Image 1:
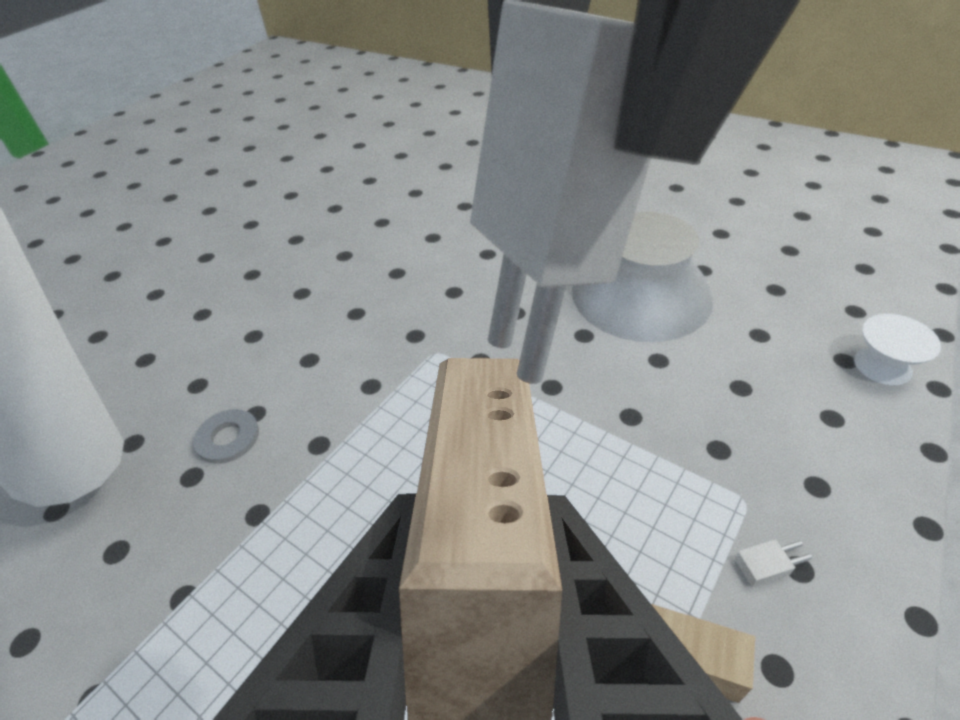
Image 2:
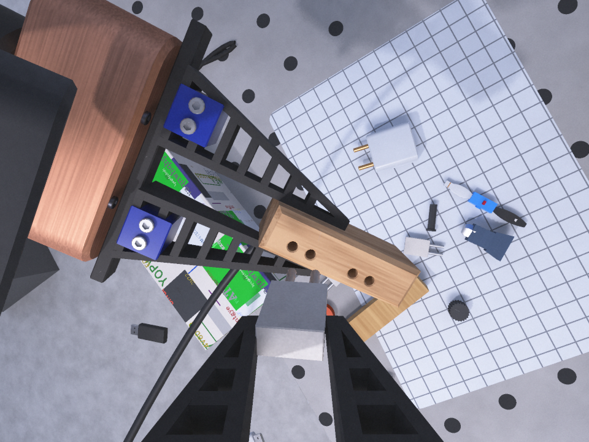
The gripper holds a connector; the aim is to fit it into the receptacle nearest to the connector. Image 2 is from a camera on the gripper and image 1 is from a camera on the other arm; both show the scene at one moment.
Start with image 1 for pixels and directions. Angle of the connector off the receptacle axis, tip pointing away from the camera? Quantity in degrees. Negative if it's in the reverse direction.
8
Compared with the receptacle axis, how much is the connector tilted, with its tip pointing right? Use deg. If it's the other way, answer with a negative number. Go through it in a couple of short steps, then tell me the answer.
Tip at (514, 358)
30 mm back along its center line: (570, 98)
If it were straight, that would be at (522, 91)
The difference has a component of 46.8 px right
At about 9.99 px/mm, that's 46.8 / 9.99 = 4.7 mm
Its rear end leans asin(4.7 / 30) = 9° that way, so its tip points left
So: -9
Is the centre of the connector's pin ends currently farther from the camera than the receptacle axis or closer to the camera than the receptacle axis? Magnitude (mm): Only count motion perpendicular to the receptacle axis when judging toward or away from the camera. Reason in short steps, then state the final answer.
Image 1: tip at (514, 358), receptacle at (503, 493)
Image 2: tip at (303, 273), receptacle at (301, 250)
Let g be the gap along the axis, d the offset away from image 1's camera, and s the offset to the right in image 1
s ≈ 0.9 mm
In image 1 it looks 16.2 mm out along the axis: 0.82 g + 0.58 d = 16.2
In image 2 it looks -1.5 mm across the axis (right is positive): 0.71 d - 0.7 s = -1.5
Solving: g = 20.6 mm, d = -1.2 mm
So: closer, 1.2 mm
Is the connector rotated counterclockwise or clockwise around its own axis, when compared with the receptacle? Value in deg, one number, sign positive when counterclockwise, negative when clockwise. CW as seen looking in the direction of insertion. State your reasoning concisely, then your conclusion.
Across its tip, its midline runs from (503, 359) to (524, 357)
Matched to the receptacle, that would run from (502, 356) to (525, 360)
So it's rolled about 26° counterclockwise
So: 26
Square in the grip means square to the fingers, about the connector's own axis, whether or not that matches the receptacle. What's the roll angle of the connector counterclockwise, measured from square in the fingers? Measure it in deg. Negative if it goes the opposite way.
0
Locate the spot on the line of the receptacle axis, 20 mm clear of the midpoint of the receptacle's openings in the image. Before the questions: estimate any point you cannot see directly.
(506, 359)
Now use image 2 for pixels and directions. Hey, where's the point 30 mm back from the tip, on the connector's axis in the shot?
(292, 326)
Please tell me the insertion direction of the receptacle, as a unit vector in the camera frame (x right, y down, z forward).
[-0.08, -0.28, 0.96]
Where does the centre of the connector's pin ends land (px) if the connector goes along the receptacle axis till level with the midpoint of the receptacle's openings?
(298, 251)
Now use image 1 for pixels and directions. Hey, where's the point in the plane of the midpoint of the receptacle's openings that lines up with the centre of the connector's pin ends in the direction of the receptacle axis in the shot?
(509, 498)
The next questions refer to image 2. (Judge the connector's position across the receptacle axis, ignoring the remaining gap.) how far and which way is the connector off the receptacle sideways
1.5 mm left
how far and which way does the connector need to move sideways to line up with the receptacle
1.5 mm right
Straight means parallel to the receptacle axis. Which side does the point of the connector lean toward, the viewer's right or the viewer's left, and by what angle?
The viewer's right, 12°
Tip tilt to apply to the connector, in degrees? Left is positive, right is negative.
+12°
